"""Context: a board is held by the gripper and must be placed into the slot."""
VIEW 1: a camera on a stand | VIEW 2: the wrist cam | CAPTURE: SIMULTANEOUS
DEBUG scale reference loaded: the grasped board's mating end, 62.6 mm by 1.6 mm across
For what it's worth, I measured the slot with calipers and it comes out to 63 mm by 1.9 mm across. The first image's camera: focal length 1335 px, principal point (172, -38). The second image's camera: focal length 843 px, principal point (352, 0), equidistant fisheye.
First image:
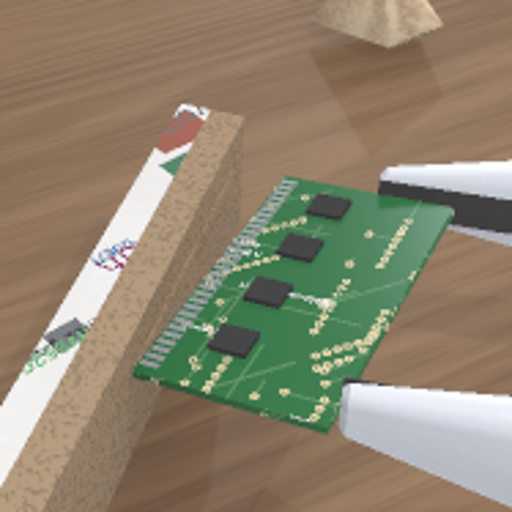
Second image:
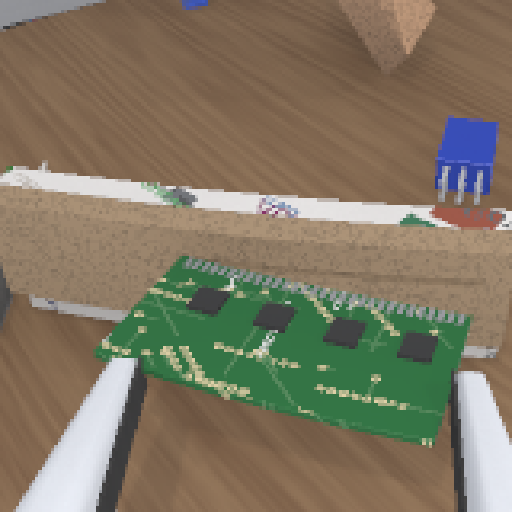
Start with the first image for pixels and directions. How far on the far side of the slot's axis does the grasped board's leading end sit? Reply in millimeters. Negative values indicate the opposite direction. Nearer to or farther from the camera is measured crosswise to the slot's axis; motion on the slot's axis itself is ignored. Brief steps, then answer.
The first image: leading end at (215, 267), slot at (189, 258)
The second image: leading end at (320, 289), slot at (332, 274)
Let g be the gap along the axis, d the offset away from the first image's camera, and s the offset downward in the first image
s ≈ 0.5 mm
In the first image it looks 5.2 mm out along the axis: 0.97 g + 0.23 d = 5.2
In the second image it looks -1.8 mm across the axis (right is positive): 0.83 d - 0.55 s = -1.8
Solving: g = 5.8 mm, d = -1.8 mm
Answer: -1.8
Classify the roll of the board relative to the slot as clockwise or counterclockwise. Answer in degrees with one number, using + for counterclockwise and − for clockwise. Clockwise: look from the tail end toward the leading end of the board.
0
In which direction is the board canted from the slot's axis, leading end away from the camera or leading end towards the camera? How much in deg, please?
14 degrees away
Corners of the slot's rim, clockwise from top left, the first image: (234, 163), (234, 171), (134, 373), (134, 365)
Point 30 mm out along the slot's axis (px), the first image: (341, 293)
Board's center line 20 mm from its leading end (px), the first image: (310, 289)
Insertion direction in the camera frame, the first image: [-0.95, -0.16, 0.28]
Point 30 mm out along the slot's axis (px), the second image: (311, 382)
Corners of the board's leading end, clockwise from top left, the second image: (186, 255), (467, 314), (466, 320), (187, 262)
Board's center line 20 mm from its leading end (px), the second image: (286, 346)
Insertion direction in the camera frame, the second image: [0.11, -0.41, 0.91]
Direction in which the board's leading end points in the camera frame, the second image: [0.28, -0.24, 0.93]
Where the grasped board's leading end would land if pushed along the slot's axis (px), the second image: (324, 270)
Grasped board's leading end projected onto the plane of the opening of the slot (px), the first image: (186, 260)
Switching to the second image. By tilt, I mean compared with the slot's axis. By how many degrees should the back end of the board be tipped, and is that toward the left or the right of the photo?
11°, toward the right.
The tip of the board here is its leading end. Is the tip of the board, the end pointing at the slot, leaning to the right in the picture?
Yes
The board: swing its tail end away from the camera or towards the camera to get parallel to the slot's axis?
Away
